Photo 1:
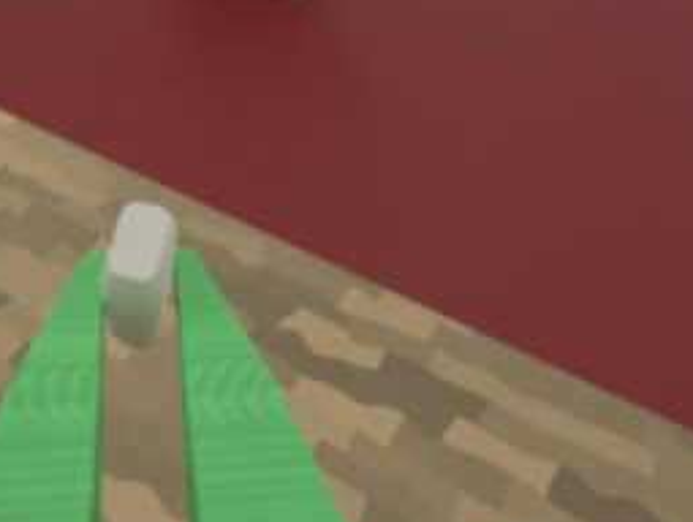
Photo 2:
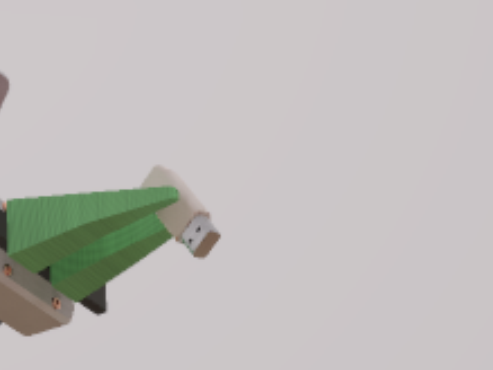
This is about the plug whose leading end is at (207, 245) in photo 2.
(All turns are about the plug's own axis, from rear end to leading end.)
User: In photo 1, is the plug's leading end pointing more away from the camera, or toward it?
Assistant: away

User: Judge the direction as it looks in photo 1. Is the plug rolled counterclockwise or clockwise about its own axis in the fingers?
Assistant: clockwise
